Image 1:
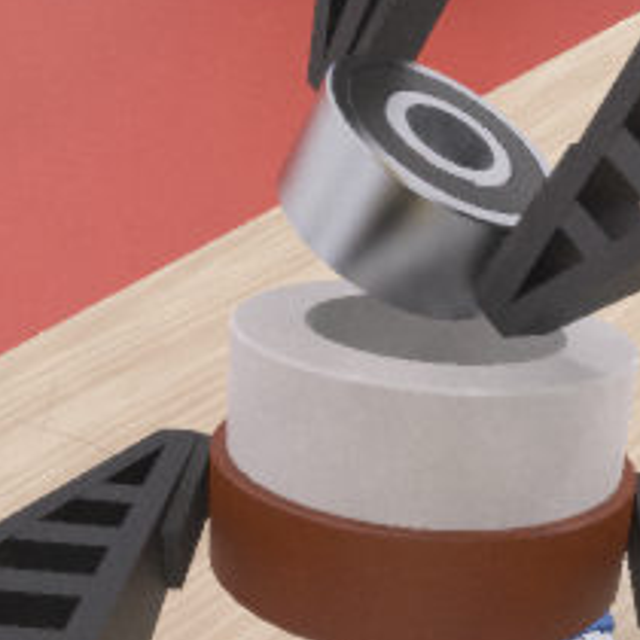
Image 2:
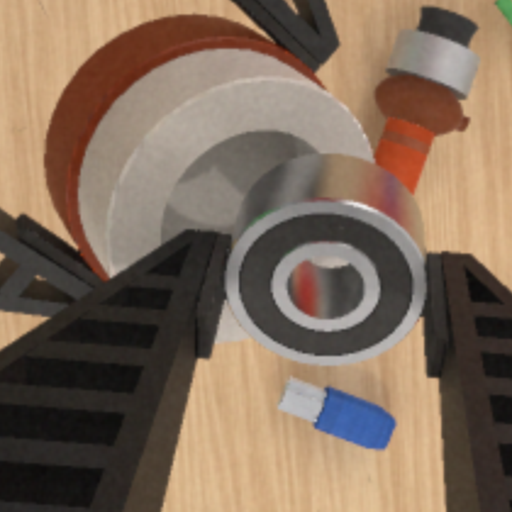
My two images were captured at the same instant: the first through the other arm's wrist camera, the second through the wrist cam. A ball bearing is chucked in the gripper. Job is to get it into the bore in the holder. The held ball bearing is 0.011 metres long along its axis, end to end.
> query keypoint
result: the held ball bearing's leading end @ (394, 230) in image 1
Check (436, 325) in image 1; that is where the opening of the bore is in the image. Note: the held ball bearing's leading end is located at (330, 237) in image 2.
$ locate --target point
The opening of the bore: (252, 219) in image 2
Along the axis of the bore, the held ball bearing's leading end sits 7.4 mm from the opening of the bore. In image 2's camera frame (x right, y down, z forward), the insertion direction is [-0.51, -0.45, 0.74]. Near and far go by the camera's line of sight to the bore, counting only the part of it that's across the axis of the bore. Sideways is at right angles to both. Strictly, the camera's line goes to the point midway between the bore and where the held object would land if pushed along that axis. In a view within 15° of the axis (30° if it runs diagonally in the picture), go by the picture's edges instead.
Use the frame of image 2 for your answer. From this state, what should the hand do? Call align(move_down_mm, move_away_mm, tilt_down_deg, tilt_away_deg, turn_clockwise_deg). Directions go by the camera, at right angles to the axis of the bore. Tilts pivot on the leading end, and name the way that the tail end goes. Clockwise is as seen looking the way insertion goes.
align(5.3, -5.4, -26, 19, 0)
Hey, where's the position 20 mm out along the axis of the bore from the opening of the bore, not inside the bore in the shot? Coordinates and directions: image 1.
(456, 104)
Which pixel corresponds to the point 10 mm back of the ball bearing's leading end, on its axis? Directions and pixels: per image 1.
(444, 147)
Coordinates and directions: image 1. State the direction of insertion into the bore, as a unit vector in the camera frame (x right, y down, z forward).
[-0.09, 0.93, 0.36]
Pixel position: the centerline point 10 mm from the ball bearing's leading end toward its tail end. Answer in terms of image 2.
(326, 282)
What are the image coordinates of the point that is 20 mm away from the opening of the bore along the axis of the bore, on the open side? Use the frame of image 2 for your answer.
(325, 294)
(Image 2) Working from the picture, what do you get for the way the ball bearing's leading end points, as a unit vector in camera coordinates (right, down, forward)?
[0.01, -0.54, 0.84]
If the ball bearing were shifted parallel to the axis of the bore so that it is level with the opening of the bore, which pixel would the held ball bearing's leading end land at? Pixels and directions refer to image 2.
(303, 213)
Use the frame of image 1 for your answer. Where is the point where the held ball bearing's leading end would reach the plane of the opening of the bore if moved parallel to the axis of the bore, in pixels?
(388, 306)
